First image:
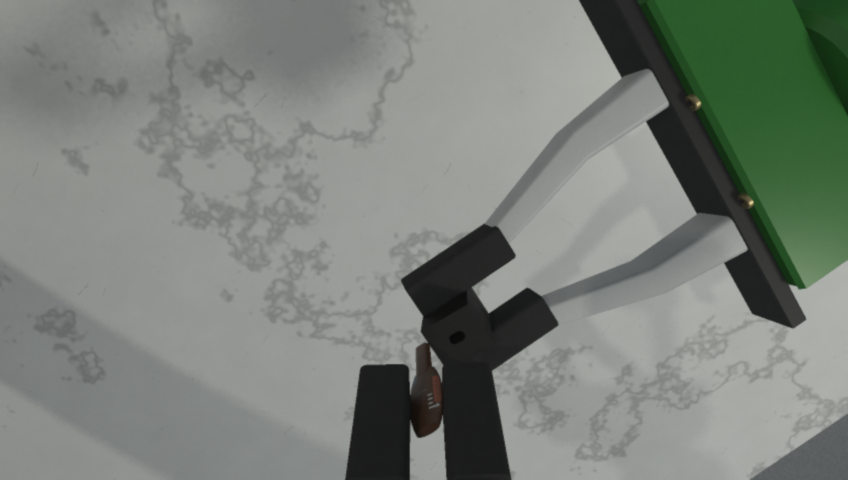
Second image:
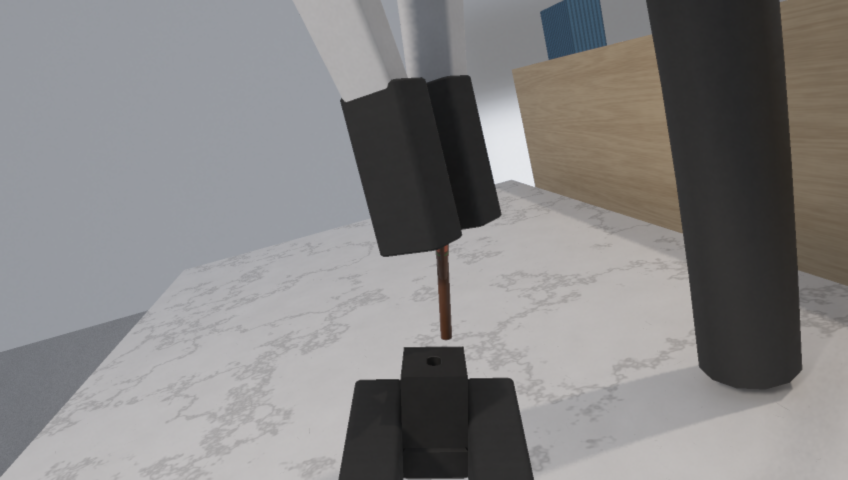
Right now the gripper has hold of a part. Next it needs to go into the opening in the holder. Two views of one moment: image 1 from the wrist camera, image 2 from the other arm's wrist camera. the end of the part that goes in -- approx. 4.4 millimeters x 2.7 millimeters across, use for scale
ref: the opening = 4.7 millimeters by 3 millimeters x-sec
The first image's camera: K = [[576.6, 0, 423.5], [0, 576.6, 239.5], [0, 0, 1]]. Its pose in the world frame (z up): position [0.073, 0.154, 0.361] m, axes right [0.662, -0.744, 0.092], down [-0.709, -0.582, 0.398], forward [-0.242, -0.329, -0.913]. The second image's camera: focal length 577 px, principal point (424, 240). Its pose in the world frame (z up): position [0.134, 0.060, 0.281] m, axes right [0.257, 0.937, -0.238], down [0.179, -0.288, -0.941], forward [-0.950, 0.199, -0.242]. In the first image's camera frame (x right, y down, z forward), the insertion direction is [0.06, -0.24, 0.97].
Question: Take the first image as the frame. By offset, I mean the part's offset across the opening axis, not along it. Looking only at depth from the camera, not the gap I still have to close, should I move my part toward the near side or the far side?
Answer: Toward the near side.
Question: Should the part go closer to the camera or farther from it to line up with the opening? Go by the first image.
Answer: Closer
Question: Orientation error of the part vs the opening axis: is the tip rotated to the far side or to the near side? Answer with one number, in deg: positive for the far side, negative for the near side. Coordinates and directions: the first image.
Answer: 1
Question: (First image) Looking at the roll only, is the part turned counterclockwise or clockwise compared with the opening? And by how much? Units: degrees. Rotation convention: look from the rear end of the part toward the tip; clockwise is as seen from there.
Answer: 0 degrees
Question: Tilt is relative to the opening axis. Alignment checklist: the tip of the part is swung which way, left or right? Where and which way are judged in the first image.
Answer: left
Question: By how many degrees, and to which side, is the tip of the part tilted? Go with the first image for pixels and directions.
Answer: 5° to the left
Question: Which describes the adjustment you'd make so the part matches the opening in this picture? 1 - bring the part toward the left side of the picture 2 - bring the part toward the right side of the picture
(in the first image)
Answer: 2
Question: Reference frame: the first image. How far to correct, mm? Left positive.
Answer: -9 mm
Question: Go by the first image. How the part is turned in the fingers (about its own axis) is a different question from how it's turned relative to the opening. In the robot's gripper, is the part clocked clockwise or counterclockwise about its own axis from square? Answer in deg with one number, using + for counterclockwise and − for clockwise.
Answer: 31
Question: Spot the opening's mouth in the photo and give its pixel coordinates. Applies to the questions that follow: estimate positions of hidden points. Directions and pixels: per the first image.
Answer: (456, 337)
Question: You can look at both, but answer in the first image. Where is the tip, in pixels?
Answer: (422, 348)
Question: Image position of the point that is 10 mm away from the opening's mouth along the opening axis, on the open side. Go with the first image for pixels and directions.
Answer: (456, 353)
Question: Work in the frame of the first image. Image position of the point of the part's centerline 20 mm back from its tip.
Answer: (425, 382)
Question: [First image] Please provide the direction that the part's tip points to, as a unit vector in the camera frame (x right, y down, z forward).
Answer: [-0.03, -0.23, 0.97]
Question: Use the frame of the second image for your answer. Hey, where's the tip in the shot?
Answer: (446, 336)
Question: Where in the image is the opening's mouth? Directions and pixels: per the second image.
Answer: (433, 360)
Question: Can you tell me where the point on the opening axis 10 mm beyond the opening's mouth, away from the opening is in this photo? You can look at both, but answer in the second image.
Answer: (433, 316)
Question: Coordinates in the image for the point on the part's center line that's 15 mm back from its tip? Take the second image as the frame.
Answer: (443, 274)
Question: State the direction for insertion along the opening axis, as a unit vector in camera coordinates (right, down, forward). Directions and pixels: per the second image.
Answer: [0.02, 0.98, 0.22]
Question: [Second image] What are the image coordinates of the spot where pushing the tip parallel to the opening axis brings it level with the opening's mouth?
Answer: (446, 343)
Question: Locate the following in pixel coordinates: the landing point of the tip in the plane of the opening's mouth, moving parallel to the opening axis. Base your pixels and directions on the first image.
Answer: (423, 345)
